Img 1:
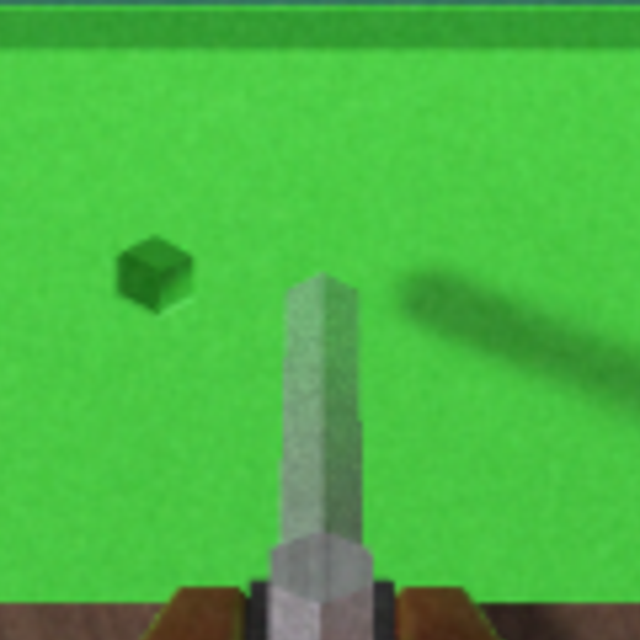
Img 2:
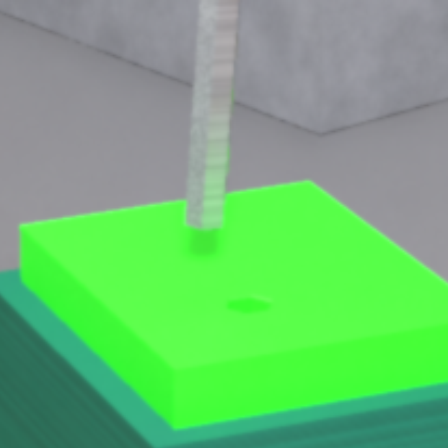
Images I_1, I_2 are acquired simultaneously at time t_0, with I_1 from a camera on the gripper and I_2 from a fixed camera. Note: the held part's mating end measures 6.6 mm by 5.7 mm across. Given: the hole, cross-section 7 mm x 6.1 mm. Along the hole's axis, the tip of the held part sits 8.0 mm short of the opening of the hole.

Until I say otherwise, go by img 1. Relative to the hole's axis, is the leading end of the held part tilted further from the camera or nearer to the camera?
Nearer

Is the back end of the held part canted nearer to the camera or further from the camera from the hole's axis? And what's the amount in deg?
4 degrees further

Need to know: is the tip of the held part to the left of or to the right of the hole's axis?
Right

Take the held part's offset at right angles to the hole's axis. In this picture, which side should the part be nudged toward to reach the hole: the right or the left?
It should be nudged toward the left.

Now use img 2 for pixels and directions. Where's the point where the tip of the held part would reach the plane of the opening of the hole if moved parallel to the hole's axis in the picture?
(203,275)

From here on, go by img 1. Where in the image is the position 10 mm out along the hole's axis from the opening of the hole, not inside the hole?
(149,337)

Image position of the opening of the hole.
(156,277)

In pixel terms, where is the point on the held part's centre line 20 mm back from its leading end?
(321,454)

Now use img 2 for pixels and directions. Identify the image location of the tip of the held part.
(204,225)

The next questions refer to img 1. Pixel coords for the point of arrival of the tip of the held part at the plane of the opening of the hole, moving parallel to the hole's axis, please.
(322,259)

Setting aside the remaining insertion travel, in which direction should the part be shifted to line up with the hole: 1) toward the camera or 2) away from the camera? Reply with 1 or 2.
2

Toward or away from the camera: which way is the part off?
Toward the camera

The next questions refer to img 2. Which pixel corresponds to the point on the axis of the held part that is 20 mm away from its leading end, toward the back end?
(213,95)

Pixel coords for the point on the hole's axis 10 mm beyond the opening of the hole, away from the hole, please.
(250,240)

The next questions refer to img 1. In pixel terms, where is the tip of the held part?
(322,305)

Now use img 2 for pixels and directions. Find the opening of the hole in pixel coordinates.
(249,303)
